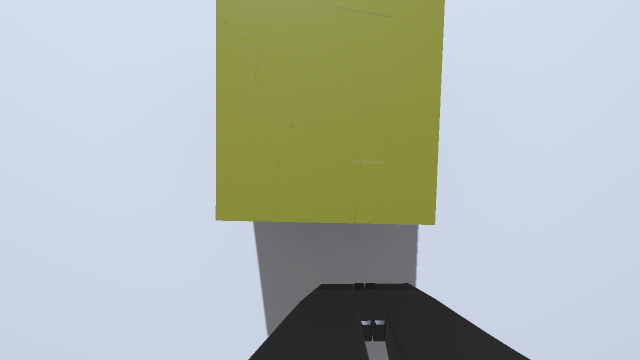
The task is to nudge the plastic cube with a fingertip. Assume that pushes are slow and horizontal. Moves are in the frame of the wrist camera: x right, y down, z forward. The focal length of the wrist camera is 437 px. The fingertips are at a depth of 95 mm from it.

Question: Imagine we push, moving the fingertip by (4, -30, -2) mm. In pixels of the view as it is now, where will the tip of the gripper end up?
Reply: (382, 153)

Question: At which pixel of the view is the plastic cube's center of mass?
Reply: (325, 118)

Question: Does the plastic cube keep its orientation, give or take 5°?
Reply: No.

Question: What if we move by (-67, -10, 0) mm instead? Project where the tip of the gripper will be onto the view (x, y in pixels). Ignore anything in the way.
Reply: (56, 246)
